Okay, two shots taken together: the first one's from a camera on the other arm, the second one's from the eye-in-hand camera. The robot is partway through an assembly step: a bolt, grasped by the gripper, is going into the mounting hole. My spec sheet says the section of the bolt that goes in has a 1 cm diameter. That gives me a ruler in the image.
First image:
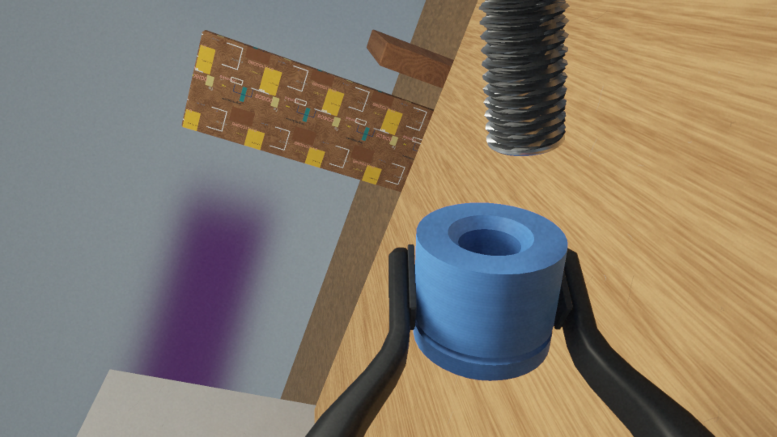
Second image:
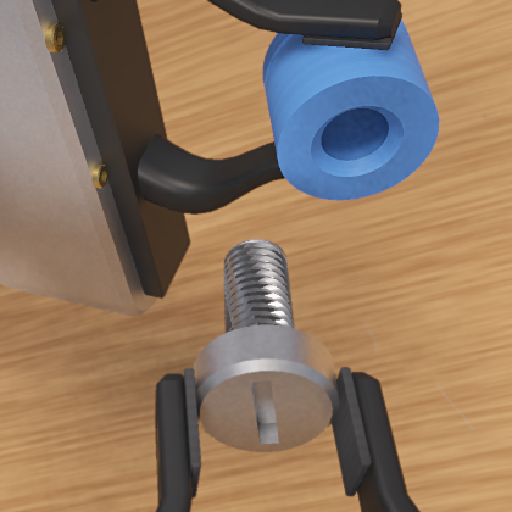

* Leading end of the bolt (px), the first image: (525, 141)
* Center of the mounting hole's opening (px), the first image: (490, 234)
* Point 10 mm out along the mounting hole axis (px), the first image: (495, 183)
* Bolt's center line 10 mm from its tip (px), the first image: (524, 62)
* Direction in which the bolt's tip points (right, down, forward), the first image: [0.14, 0.86, 0.49]
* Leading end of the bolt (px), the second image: (254, 262)
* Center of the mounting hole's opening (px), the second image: (356, 143)
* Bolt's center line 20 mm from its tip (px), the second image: (261, 356)
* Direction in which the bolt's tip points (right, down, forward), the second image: [0.07, -0.72, 0.69]
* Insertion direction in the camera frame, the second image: [-0.01, -0.81, 0.59]
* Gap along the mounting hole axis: 24.1 mm
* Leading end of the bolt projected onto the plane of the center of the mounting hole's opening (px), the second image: (240, 157)
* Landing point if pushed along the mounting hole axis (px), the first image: (505, 297)
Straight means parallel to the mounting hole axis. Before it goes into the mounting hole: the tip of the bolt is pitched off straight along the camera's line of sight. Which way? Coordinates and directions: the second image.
Away from the lens
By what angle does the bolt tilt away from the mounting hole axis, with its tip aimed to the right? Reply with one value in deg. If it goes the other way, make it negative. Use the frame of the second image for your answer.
2
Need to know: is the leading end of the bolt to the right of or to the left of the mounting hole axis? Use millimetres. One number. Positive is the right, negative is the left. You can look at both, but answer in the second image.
-19.5
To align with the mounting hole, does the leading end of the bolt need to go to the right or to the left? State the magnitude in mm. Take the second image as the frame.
Right, 19.5 mm
